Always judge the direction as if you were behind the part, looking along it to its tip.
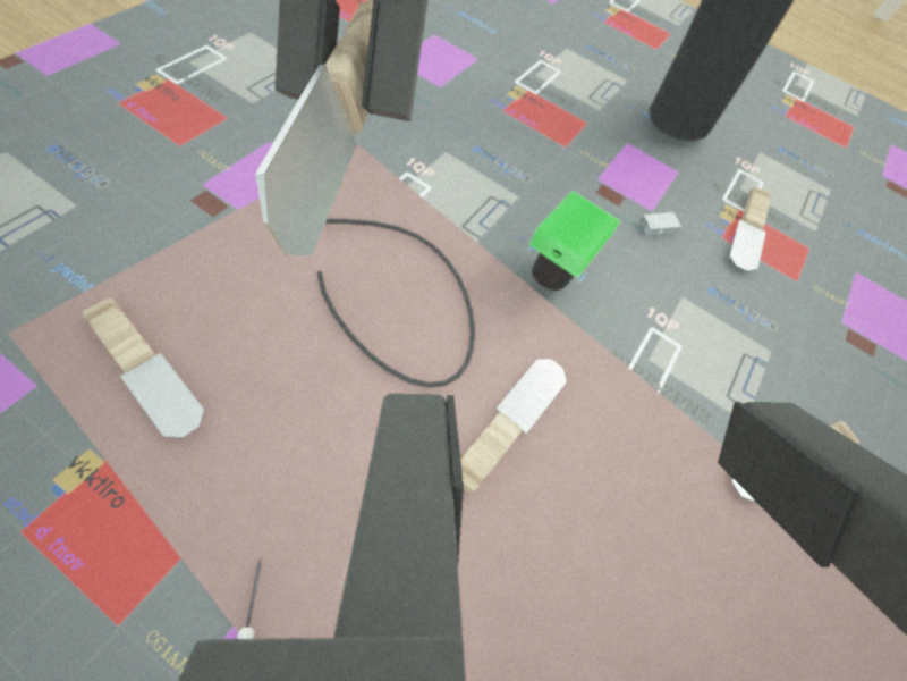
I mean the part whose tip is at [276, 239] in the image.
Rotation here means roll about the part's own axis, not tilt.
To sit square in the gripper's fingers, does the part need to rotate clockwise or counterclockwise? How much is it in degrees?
Counterclockwise, 19 degrees

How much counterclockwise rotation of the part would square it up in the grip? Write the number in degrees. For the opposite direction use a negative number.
19
